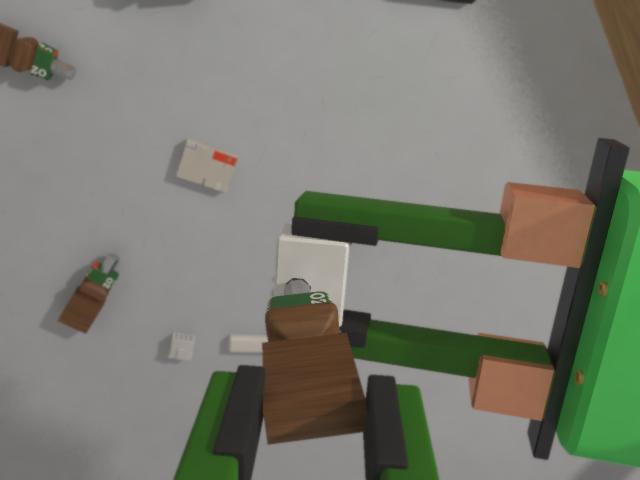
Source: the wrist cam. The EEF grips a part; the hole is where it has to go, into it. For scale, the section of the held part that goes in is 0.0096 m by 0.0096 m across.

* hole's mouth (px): (297, 290)
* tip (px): (297, 291)
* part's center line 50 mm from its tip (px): (308, 365)
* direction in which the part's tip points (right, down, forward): [-0.10, -0.35, 0.93]
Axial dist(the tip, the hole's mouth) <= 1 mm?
yes
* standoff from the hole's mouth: 0.10 cm
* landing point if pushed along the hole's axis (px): (297, 290)
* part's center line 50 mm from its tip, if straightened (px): (278, 363)
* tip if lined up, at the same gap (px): (297, 291)
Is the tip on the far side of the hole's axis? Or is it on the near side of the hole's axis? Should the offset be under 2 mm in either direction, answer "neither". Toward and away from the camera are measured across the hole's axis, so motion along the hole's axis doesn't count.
neither
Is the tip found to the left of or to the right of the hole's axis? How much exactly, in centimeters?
left, 0.01 cm
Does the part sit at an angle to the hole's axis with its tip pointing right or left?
left
